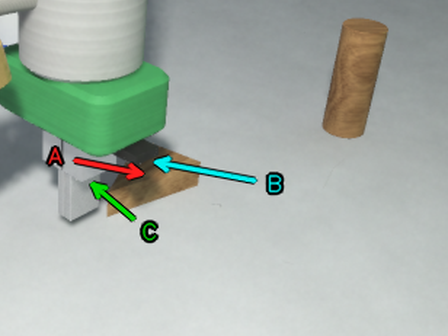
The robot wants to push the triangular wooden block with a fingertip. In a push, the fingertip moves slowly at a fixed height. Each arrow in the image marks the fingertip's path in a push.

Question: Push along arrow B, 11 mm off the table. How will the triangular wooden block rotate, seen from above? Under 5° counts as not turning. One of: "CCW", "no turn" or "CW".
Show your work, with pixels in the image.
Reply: The push goes from (253, 180) to (156, 162).
In the image, it goes mostly left.
The center of mass is at (149, 175).
The push's line passes above the center of mass.
Pushing left, above the center of mass, turns it counterclockwise.
Answer: CCW
